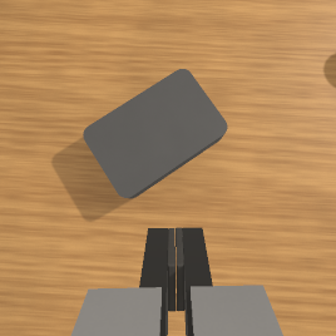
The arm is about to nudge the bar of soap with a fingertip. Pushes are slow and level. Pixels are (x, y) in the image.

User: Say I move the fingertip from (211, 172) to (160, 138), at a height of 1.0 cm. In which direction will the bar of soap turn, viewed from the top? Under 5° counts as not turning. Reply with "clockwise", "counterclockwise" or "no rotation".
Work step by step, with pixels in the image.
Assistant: In the image, it goes mostly left.
The center of mass is at (156, 134).
The push's line passes through the center of mass.
Pushing left, through the center of mass, slides it with almost no turn.
Answer: no rotation
